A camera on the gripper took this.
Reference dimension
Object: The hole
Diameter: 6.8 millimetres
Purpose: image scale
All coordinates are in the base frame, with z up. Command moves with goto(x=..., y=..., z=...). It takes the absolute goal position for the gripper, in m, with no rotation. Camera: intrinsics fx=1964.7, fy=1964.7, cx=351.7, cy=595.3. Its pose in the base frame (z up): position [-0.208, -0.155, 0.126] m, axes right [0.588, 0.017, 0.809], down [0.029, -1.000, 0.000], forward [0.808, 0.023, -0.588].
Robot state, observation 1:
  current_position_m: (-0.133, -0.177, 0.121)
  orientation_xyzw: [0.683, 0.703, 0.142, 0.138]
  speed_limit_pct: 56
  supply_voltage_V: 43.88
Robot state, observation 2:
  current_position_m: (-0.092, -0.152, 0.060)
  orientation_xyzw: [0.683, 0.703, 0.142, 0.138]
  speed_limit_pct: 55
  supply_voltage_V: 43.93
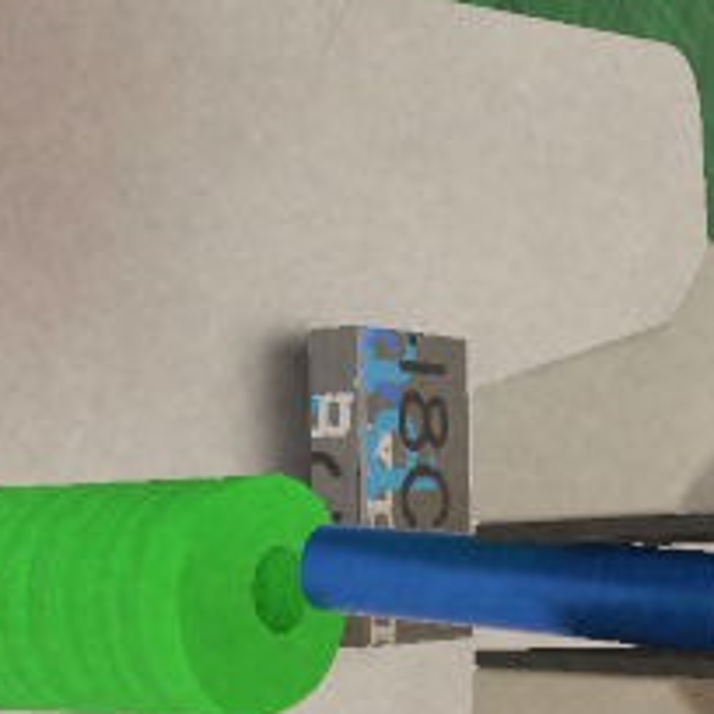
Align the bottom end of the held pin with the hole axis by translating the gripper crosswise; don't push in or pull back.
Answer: goto(x=-0.089, y=-0.154, z=0.060)
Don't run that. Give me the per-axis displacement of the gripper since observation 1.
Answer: (0.041, 0.025, -0.061)
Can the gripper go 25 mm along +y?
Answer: goto(x=-0.092, y=-0.127, z=0.060)
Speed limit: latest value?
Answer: 55%
